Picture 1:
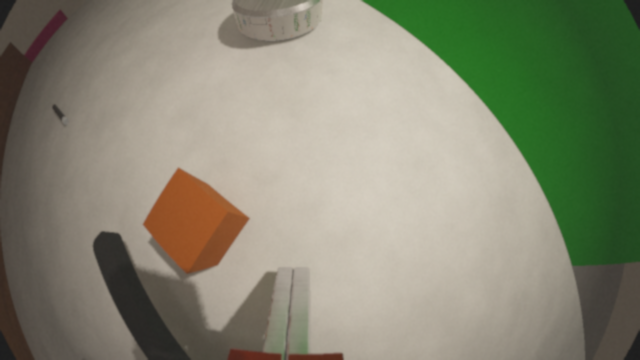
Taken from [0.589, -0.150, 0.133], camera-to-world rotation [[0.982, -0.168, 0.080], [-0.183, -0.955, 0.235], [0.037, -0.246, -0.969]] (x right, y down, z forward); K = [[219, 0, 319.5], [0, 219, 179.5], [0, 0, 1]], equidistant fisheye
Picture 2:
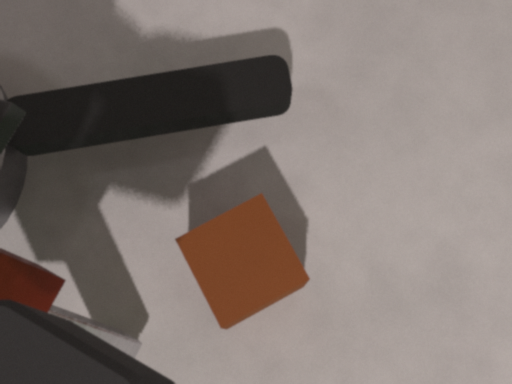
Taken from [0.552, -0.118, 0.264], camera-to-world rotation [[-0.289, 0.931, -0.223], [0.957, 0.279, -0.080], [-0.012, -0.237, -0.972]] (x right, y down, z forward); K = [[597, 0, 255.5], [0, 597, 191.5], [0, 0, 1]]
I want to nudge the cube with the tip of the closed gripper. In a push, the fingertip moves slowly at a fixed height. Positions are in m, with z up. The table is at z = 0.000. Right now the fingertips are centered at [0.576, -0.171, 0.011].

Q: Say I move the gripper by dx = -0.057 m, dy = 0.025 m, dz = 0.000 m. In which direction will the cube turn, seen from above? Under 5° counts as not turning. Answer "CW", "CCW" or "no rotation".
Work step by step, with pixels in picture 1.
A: The push goes from [294, 275] to [195, 244].
In picture 1, it goes mostly left.
The center of mass is at [197, 221]. Projected to the push's height, it's at [204, 223].
The push's line passes below the center of mass.
Pushing left, below the center of mass, turns it clockwise.
Answer: CW

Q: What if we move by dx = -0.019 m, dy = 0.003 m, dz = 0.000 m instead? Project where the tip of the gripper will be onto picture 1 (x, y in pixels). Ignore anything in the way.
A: [260, 274]
